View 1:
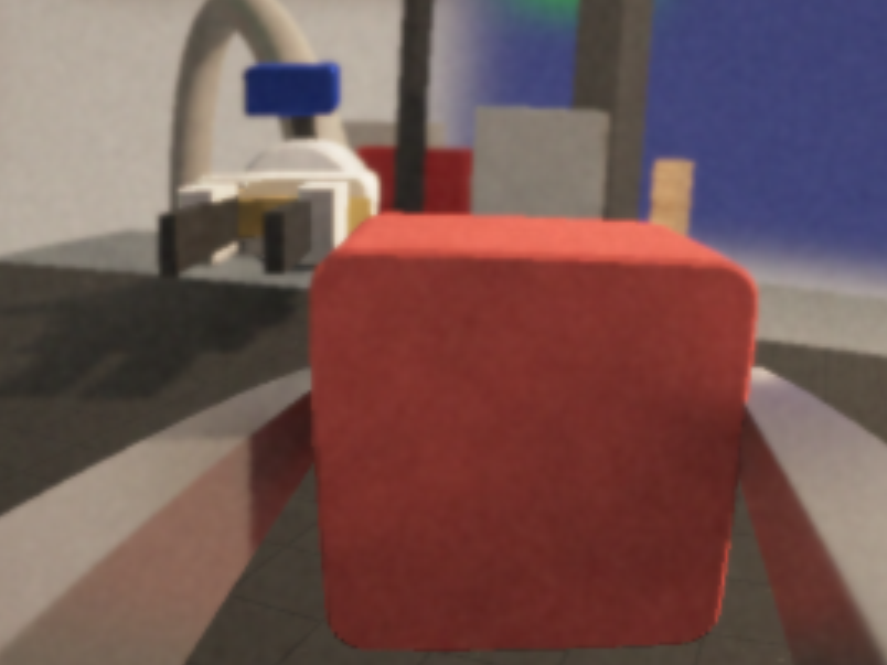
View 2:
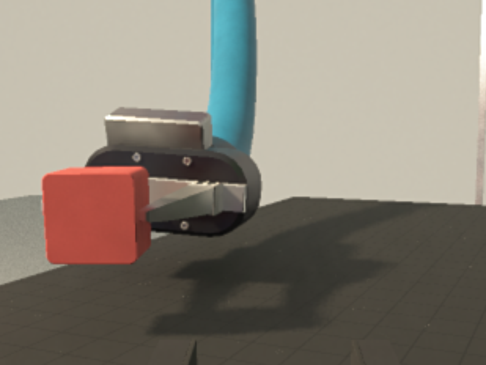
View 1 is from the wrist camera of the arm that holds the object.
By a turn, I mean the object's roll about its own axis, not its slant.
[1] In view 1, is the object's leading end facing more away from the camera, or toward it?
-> away
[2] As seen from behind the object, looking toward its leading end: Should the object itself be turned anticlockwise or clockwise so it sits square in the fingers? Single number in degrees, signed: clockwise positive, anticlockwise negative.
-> -3.8
